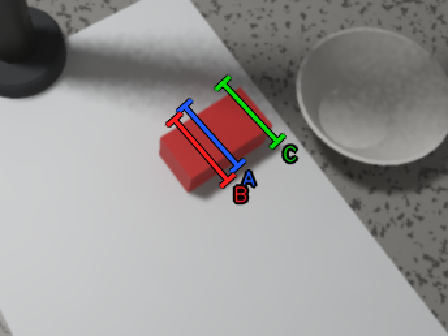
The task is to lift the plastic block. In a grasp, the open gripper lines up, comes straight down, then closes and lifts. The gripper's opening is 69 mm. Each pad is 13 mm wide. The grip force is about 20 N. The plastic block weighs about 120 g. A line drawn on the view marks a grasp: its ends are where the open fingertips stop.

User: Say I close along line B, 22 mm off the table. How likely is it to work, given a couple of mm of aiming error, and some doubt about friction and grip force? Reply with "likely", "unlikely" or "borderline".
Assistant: likely
